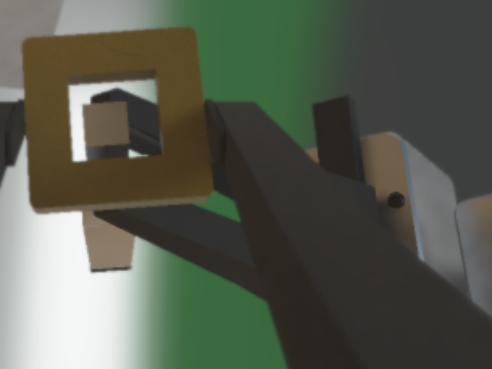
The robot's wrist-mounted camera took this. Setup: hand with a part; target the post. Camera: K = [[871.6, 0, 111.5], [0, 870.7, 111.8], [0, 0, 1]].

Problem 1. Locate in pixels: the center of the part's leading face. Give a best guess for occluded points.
[115, 123]
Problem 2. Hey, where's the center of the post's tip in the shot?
[105, 123]
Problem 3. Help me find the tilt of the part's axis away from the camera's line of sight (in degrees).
17
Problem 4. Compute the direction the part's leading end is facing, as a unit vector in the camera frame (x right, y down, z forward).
[0.00, 0.31, 0.95]
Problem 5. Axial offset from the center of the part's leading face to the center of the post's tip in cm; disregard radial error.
0.11 cm
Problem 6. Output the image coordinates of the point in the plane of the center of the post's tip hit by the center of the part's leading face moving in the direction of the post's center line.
[115, 125]
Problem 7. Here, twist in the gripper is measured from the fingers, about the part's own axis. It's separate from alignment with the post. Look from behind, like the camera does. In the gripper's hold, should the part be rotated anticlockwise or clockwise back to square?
It should be rotated clockwise by 4 degrees.
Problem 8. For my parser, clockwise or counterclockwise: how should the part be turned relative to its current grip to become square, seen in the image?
clockwise
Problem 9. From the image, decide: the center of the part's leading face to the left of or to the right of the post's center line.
right
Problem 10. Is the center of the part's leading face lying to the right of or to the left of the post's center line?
right
